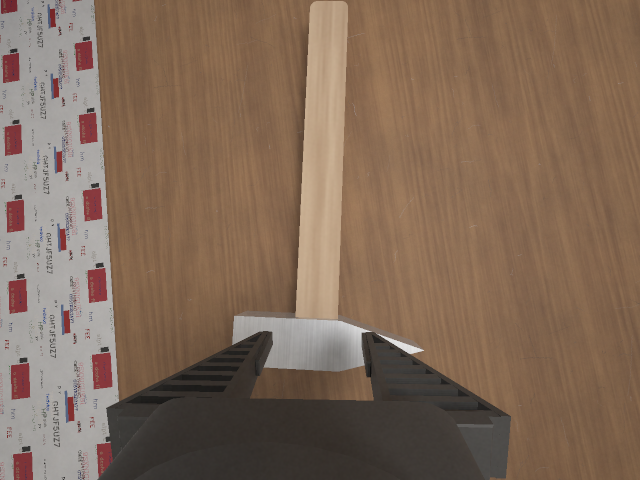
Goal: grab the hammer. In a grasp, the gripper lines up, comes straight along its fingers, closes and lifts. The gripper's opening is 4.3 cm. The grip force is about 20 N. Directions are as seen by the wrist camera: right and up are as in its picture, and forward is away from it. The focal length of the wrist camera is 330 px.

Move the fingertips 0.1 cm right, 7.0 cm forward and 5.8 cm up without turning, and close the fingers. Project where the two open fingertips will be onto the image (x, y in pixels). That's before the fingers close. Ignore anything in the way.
(287, 224) and (349, 224)

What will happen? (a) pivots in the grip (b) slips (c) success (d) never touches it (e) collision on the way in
a

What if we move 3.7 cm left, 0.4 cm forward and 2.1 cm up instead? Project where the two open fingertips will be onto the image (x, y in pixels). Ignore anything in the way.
(199, 293) and (284, 293)

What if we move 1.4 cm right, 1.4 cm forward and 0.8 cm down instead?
(302, 345) and (383, 346)

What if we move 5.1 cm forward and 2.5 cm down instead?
(284, 353) and (351, 354)

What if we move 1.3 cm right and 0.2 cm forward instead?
(300, 336) and (388, 337)
